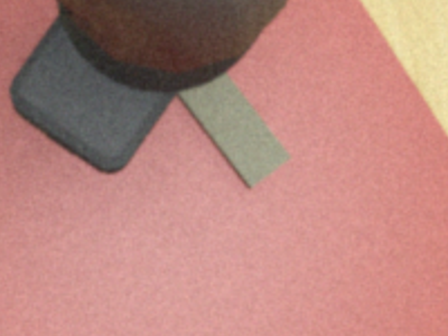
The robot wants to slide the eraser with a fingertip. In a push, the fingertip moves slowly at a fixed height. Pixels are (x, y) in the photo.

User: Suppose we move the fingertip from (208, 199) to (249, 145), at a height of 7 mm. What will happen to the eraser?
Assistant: It slides, and turns counterclockwise by about 30° (seen from above).
